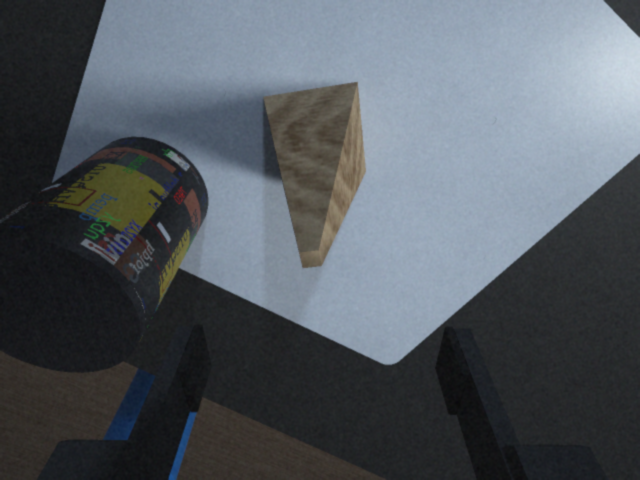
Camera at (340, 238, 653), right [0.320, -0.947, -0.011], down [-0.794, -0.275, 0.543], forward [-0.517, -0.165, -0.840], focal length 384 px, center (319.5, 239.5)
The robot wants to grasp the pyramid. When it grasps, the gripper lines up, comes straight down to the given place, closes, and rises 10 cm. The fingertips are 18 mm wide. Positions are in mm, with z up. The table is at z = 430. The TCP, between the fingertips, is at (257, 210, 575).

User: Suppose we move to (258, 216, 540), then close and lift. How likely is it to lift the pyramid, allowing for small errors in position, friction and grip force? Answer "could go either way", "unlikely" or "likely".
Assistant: could go either way

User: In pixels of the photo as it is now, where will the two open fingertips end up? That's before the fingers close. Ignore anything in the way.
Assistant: (215, 265) and (401, 266)

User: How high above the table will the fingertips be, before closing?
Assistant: 110 mm

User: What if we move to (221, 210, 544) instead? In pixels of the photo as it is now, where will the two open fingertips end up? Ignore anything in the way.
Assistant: (212, 344) and (378, 345)

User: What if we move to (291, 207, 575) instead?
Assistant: (243, 258) and (516, 260)
